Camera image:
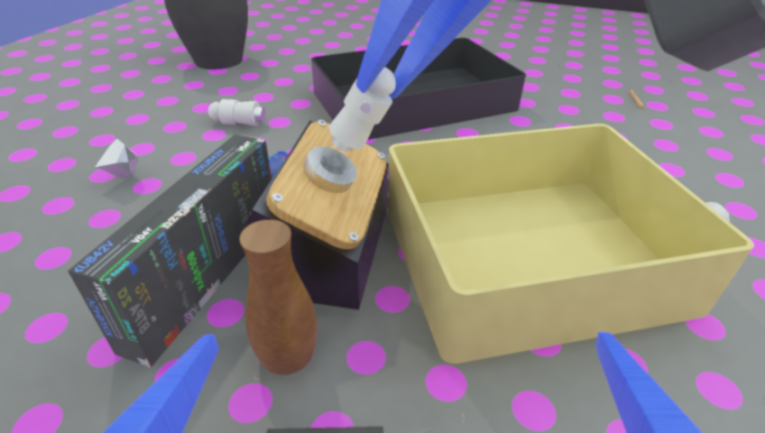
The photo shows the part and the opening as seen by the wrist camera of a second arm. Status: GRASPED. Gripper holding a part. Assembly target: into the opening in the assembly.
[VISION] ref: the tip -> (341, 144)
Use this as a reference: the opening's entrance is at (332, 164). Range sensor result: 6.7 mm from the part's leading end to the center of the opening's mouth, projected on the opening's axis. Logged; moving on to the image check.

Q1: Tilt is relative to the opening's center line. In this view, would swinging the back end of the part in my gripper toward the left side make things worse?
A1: No

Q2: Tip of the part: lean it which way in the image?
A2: Right

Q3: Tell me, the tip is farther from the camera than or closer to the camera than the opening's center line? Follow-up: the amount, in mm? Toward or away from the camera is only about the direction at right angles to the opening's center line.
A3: 12 mm farther

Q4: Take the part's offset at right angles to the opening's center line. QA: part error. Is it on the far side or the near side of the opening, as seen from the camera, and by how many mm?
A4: Far side, 12 mm

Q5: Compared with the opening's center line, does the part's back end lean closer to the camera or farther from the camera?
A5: farther

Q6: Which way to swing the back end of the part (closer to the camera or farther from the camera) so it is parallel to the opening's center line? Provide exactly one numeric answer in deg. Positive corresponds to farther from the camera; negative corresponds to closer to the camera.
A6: -7.0
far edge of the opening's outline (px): (336, 157)
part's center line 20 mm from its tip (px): (359, 115)
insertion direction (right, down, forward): [-0.46, 0.64, 0.61]
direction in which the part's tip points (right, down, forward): [-0.51, 0.69, 0.51]
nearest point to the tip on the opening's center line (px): (337, 155)
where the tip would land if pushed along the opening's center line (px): (336, 153)
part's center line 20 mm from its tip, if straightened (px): (357, 116)
